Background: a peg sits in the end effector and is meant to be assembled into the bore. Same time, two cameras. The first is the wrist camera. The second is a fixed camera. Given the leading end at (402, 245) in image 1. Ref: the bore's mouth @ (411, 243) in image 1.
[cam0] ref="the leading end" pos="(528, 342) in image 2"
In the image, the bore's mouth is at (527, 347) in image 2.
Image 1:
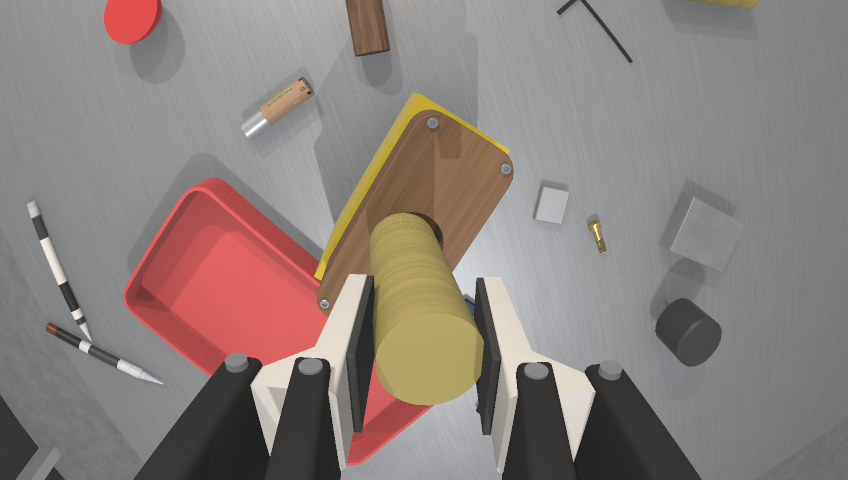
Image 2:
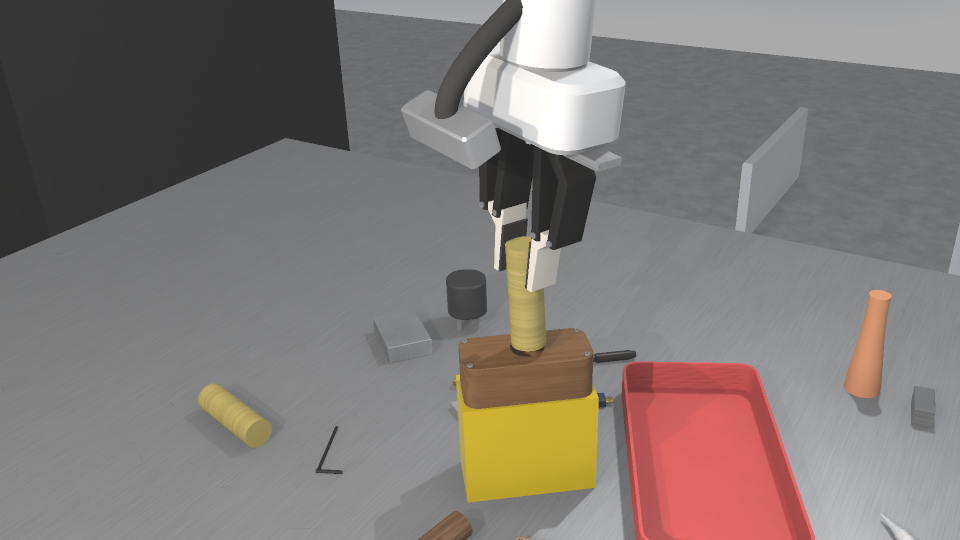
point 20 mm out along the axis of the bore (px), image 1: (413, 261)
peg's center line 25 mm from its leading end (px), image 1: (408, 270)
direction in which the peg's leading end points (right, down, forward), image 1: [-0.14, -0.33, 0.93]
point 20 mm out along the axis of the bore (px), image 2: (526, 324)
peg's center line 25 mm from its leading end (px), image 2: (527, 312)
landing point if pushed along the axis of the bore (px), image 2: (528, 349)
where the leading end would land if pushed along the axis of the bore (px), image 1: (402, 239)

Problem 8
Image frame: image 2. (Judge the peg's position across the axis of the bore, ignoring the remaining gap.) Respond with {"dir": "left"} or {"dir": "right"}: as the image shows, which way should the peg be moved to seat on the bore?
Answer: {"dir": "left"}

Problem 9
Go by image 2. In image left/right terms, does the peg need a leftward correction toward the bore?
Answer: Yes

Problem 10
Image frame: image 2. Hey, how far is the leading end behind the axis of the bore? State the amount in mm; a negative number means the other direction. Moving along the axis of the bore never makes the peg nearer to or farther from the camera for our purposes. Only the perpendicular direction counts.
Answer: -3.8

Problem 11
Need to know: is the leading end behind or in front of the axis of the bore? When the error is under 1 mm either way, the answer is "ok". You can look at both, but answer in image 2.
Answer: in front

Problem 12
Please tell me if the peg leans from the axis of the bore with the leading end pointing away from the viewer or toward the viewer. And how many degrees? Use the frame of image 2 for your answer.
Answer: 2.8 deg toward

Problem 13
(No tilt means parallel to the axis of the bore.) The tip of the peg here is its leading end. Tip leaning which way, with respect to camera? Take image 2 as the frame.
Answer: Toward the camera.

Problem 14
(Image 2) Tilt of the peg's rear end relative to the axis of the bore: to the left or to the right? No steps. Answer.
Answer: left

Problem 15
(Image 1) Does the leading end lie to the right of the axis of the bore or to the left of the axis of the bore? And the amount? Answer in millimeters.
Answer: 3.5 mm left

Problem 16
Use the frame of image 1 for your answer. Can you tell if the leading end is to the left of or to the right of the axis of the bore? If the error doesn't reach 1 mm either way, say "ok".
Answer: left

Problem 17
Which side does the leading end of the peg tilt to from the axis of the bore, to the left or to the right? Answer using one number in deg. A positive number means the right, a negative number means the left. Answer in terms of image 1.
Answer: -3.4
